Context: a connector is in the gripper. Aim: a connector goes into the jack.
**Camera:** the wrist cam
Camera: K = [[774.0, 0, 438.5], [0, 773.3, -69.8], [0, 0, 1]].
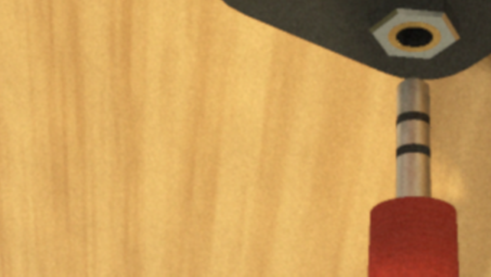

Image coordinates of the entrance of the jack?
(414, 37)
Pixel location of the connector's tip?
(413, 83)
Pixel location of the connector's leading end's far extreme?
(413, 89)
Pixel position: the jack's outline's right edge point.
(433, 37)
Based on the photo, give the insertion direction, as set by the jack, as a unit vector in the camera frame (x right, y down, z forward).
[-0.01, -0.74, 0.67]
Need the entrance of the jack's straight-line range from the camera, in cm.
8.8 cm
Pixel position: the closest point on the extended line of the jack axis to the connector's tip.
(413, 86)
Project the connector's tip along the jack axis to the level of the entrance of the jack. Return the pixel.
(413, 34)
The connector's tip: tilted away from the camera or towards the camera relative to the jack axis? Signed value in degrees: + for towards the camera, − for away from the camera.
+0.4
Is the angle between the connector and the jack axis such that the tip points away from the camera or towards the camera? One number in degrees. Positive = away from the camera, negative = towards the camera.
-0.4
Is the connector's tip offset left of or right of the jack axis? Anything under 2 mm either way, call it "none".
none
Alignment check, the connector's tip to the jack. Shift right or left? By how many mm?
0.1 mm right
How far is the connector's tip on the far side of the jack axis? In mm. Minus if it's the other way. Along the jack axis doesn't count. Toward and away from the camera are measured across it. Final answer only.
-0.5
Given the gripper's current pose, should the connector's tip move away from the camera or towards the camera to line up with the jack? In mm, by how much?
0.5 mm away
